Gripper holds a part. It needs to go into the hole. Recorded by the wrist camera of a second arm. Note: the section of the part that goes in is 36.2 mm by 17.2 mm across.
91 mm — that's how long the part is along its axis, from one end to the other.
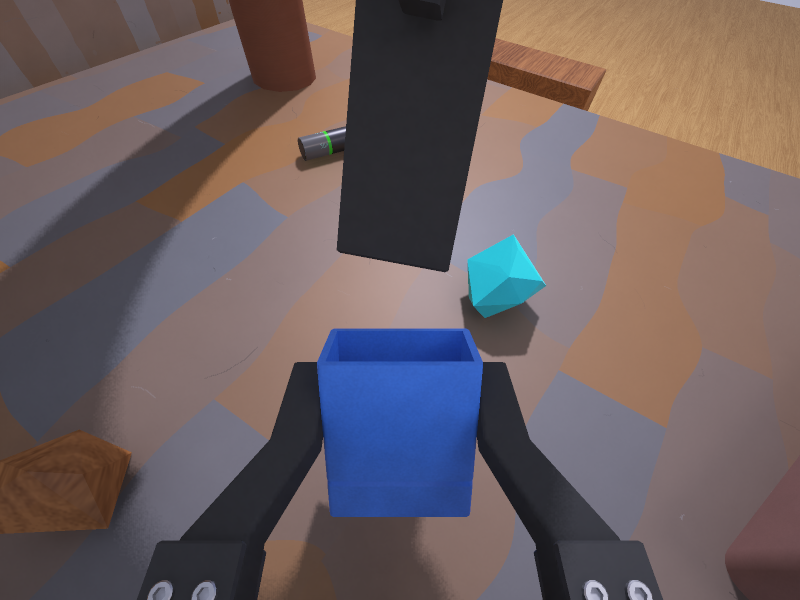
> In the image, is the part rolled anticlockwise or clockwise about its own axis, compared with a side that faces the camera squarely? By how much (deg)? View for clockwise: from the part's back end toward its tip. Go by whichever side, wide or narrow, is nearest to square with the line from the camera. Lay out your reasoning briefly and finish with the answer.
Across its tip, its midline runs from (347, 247) to (446, 265)
Square to the camera, that would run from (345, 249) to (446, 263)
So it's rolled about 8° clockwise
=> 8° clockwise
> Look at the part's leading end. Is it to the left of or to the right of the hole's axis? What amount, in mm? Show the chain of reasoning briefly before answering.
Tip at (396, 256), hole at (400, 345)
Gap along the axis ≈ 17.6 mm
Pushed straight in, it lands at (396, 305)
Its miss has a component of 3.6 px to the left
Scale that way ≈ 3.19 px/mm
Offset = 3.6 / 3.19 = 1.1 mm
=> 1.1 mm left
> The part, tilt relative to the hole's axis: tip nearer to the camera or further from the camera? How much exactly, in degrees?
3° further
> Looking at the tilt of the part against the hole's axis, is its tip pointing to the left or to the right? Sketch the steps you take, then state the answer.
Tip at (396, 256)
50 mm back along its center line: (419, 88)
If it were straight, that would be at (395, 87)
The difference has a component of 24.3 px to the right
At about 3.47 px/mm, that's 24.3 / 3.47 = 7.0 mm
Its back end leans asin(7.0 / 50) = 8° that way, so its tip points to the left
=> Left
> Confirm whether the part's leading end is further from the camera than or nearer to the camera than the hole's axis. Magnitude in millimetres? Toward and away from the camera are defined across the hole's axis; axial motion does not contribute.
31.0 mm further
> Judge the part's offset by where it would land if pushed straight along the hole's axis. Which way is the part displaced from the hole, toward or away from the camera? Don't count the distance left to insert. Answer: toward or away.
away
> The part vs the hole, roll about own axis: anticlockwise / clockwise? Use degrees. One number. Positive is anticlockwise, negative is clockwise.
-9
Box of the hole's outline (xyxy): [325, 331, 474, 361]
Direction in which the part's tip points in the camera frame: [-0.14, 0.91, 0.38]
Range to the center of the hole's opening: 10.0 cm
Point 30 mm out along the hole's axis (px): (400, 235)
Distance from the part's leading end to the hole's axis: 31.0 mm
